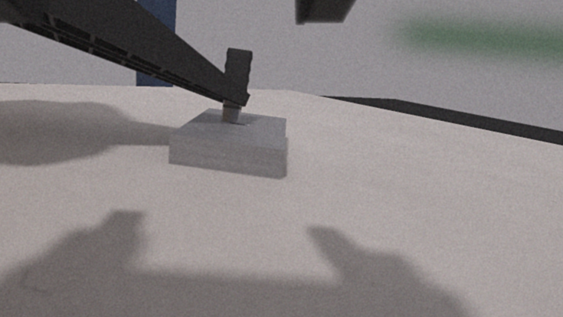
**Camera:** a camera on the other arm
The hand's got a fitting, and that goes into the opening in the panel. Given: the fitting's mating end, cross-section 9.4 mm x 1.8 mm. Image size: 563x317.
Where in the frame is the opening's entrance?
(239, 124)
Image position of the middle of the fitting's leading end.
(229, 122)
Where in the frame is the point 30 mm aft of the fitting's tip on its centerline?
(239, 58)
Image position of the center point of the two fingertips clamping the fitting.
(242, 101)
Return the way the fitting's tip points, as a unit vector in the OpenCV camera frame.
[-0.15, 0.98, 0.11]
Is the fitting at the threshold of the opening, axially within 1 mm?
Yes
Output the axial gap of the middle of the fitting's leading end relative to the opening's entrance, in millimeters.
0.4 mm
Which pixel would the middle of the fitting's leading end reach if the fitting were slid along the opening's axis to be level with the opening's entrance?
(229, 123)
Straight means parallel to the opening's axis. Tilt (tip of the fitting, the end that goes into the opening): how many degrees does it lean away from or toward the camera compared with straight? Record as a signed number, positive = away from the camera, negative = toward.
-14°
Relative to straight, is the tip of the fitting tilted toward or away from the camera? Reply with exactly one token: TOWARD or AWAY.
TOWARD
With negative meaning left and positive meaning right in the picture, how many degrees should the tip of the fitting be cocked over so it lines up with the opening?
3°
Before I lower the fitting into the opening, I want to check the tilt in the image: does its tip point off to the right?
No
